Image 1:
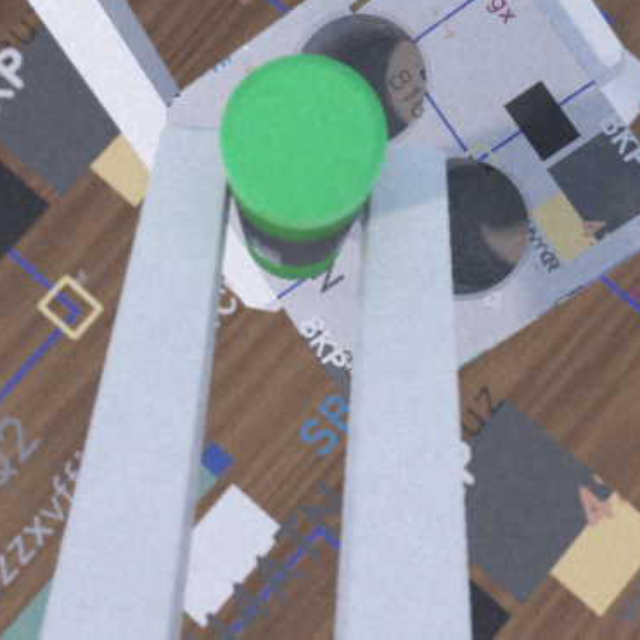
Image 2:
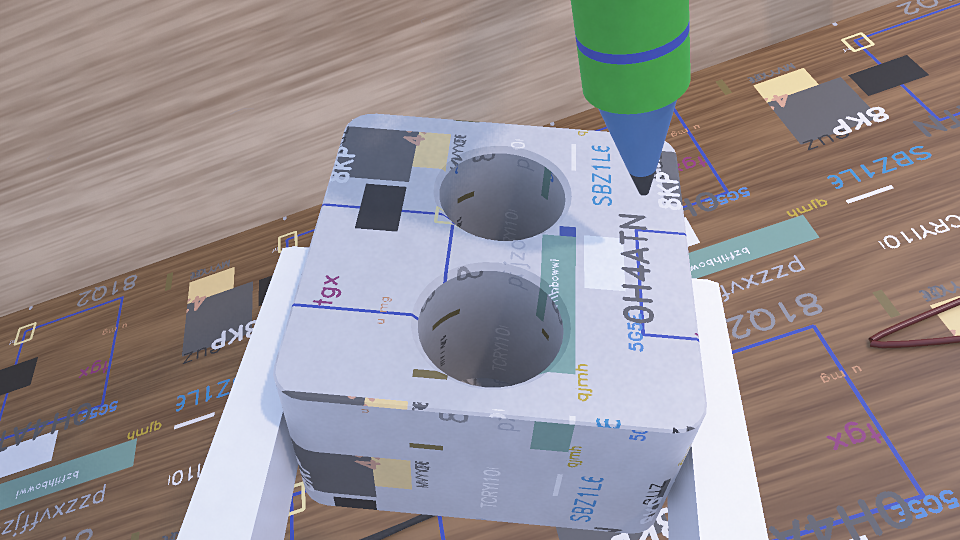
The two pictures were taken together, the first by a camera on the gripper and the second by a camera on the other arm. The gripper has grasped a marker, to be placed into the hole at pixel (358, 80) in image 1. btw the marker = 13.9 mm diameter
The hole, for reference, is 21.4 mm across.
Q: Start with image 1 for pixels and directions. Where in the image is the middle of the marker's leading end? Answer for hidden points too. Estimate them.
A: [293, 242]
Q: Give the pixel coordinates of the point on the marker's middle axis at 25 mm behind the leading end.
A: [294, 225]
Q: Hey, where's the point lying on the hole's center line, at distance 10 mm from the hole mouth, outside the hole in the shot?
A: [347, 73]
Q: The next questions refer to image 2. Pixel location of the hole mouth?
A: [491, 321]
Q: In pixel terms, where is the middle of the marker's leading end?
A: [644, 192]
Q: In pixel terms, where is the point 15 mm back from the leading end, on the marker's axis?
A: [637, 108]
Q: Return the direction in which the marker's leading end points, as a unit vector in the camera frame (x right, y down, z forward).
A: [0.20, 0.68, 0.70]
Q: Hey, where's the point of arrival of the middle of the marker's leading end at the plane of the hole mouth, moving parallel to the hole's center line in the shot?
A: [629, 249]
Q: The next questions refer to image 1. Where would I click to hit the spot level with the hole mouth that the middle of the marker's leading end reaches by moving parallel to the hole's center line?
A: [309, 241]
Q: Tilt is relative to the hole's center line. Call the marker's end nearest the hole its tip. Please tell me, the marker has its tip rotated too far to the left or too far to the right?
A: Too far to the left.
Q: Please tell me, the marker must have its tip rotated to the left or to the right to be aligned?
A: To the right.
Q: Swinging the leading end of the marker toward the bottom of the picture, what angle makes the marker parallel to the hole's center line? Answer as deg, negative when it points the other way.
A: -6
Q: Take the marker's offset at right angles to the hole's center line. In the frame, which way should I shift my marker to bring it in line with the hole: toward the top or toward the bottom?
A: top
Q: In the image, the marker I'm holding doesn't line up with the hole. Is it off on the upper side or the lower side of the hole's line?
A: lower
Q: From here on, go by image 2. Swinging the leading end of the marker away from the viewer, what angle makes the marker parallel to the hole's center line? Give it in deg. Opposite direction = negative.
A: 0
